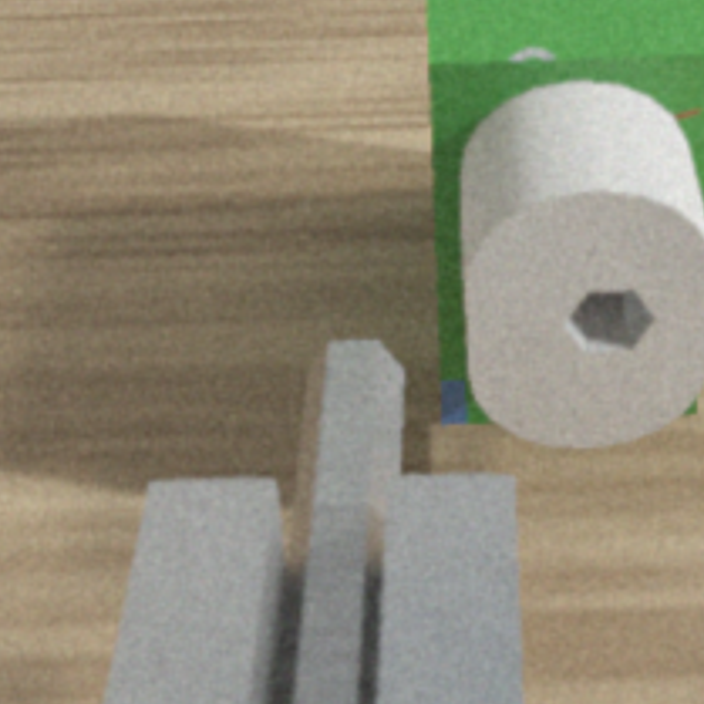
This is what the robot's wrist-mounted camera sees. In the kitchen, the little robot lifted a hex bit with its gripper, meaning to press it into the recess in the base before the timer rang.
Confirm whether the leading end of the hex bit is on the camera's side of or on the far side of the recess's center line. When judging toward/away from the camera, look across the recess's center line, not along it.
camera's side

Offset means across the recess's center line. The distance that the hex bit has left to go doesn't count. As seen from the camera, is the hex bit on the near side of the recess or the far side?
near

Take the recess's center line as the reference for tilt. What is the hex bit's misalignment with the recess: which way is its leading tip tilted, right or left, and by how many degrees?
Right, 2 degrees
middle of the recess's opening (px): (610, 321)
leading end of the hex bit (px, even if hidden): (356, 367)
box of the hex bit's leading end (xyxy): [317, 340, 395, 392]
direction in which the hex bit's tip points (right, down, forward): [-0.01, -0.54, 0.84]
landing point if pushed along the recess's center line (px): (358, 302)
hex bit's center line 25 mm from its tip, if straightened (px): (347, 632)
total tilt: 2 deg
